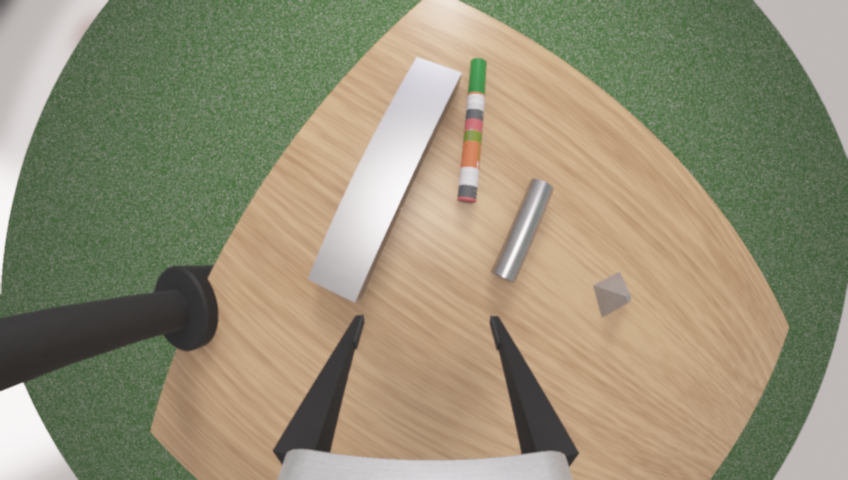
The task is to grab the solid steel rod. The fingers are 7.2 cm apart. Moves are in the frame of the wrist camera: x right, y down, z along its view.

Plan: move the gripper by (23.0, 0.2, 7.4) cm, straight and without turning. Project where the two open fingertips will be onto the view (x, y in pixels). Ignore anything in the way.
(630, 289) and (679, 285)

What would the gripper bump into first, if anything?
The solid steel pyramid
